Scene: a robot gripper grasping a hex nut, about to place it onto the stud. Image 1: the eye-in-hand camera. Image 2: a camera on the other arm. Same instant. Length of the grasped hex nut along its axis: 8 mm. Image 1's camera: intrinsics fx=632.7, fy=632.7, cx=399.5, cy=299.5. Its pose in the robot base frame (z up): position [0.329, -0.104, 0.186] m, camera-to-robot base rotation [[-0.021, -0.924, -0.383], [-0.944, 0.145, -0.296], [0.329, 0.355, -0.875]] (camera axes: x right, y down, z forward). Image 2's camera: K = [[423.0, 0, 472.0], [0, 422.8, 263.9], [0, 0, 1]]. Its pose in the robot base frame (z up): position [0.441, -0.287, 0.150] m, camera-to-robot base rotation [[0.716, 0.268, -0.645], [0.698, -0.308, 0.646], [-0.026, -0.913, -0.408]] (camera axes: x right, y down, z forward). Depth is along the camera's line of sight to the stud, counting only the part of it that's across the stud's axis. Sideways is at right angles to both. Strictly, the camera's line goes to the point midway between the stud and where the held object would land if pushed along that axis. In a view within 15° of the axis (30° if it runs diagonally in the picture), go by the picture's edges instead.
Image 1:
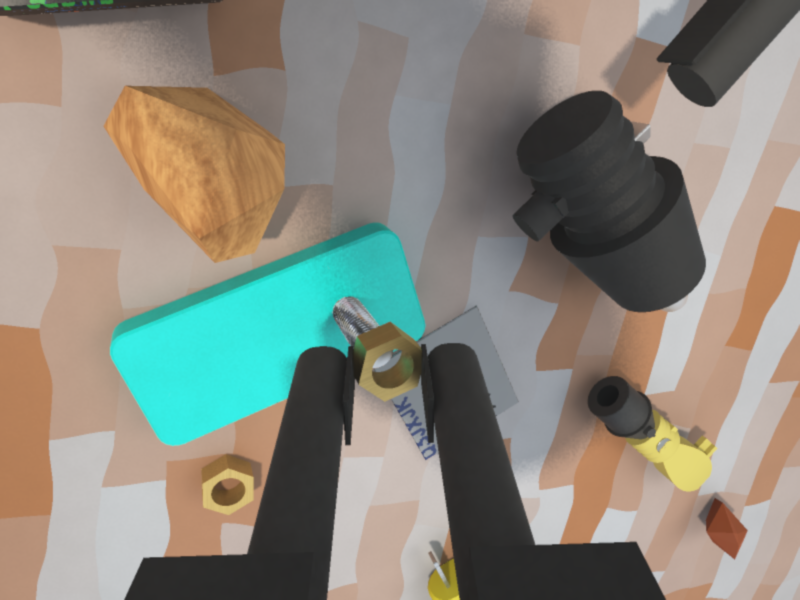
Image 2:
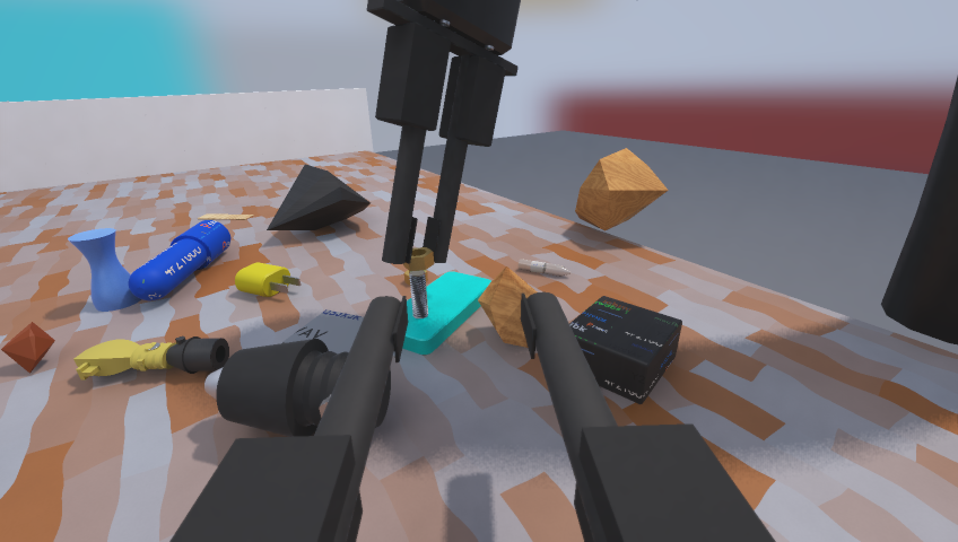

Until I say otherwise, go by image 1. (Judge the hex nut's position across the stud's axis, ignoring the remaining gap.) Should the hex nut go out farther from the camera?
Yes
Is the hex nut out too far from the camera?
No
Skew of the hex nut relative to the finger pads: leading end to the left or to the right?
left
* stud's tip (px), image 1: (376, 352)
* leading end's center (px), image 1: (381, 353)
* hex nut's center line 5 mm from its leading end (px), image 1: (388, 362)
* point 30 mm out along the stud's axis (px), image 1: (416, 409)
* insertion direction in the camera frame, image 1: [-0.33, -0.36, 0.88]
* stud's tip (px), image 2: (417, 272)
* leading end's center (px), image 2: (419, 265)
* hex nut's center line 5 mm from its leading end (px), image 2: (418, 257)
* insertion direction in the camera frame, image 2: [0.03, 0.91, 0.41]
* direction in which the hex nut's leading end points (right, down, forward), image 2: [0.07, 0.92, 0.39]
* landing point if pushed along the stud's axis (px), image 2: (419, 273)
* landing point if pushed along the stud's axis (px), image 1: (375, 344)
